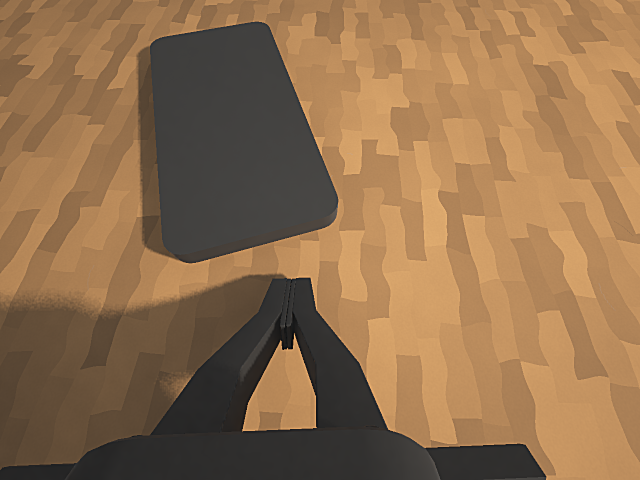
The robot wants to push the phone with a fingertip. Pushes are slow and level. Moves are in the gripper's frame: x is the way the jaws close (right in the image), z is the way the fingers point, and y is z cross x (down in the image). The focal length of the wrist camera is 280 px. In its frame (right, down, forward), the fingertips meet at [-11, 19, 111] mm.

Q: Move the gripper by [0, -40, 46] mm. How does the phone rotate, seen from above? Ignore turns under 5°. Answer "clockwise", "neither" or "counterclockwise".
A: counterclockwise
